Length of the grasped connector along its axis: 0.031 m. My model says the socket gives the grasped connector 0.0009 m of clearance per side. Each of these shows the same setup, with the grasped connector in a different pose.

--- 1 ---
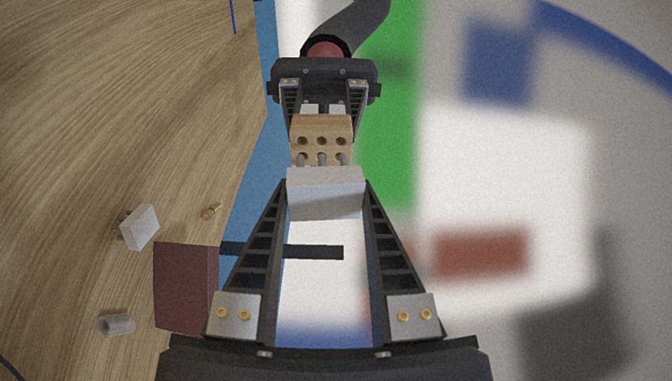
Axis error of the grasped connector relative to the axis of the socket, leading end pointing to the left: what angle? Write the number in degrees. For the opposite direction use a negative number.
5
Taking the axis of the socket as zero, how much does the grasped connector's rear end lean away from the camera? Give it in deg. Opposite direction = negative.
-1

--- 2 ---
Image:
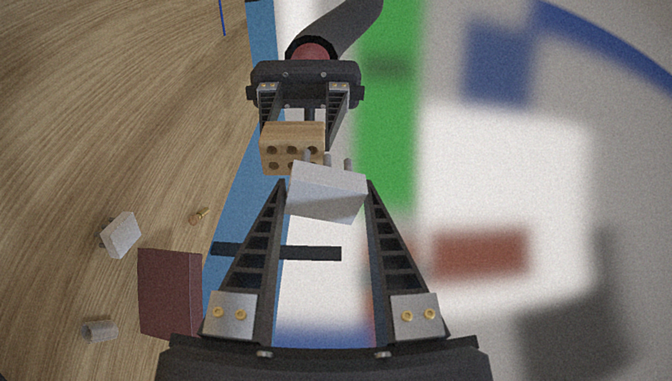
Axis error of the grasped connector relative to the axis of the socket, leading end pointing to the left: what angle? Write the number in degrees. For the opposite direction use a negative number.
0
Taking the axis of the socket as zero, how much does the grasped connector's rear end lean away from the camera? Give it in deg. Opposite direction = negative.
0

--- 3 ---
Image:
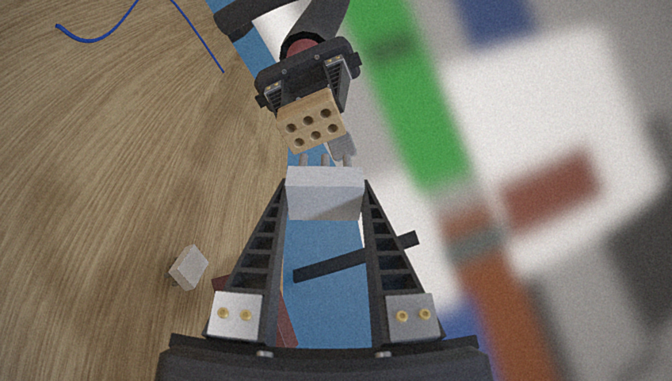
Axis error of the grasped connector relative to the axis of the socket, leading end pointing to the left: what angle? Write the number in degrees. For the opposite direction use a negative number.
-6
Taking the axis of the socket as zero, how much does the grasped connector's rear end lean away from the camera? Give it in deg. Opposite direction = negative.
2
